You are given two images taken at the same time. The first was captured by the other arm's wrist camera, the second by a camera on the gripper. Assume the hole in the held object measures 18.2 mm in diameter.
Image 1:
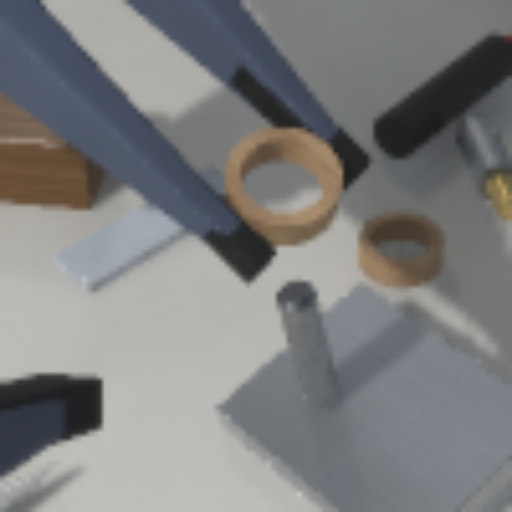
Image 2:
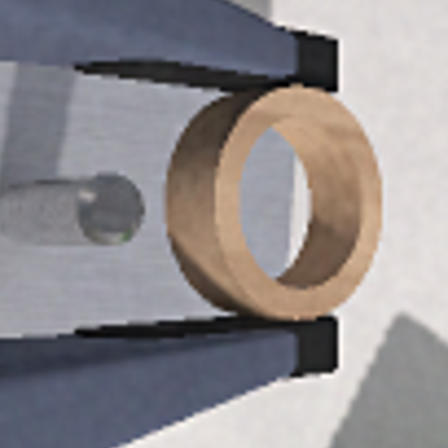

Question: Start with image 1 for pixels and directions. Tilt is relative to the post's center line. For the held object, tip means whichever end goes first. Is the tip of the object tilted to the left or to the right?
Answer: The tip is tilted to the left.
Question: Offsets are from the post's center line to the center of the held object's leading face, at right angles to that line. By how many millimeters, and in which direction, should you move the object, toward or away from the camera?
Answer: 2.6 mm away from the camera
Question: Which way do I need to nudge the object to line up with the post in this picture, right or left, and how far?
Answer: Left, 2.2 mm
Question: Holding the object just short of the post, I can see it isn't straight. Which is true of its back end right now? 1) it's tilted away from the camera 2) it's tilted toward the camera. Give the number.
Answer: 2
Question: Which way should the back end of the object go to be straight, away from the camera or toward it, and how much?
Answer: Away from the camera, 14 degrees.
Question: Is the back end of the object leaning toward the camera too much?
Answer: Yes
